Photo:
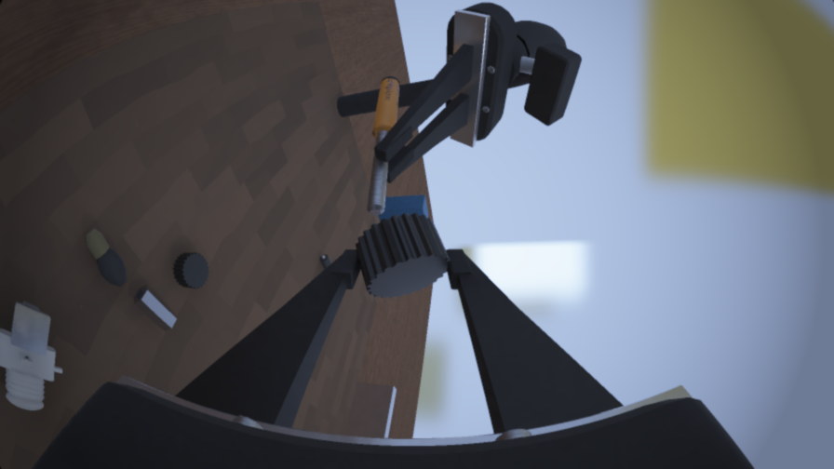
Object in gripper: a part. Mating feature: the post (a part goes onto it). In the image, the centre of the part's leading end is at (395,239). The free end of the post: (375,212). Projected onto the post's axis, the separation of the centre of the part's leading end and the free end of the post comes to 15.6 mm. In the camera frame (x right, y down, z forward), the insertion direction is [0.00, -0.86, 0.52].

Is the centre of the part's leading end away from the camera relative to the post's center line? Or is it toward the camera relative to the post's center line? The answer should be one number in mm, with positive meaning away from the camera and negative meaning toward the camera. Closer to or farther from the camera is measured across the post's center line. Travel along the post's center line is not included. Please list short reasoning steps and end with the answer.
Leading end at (395,239), post at (375,212)
Gap along the axis ≈ 15.6 mm
Pushed straight on, it lands at (396,209)
Its miss has a component of 4.3 px toward the camera
Scale that way ≈ 1.28 px/mm
Offset = 4.3 / 1.28 = 3.4 mm
So: -3.4
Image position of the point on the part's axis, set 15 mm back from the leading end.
(406,269)
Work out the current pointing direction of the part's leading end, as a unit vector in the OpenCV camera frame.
[-0.33, -0.81, 0.49]
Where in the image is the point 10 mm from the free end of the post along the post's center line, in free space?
(373,230)
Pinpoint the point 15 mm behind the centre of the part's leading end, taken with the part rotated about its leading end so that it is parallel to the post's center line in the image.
(394,271)
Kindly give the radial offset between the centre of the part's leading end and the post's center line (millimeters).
10.2 mm
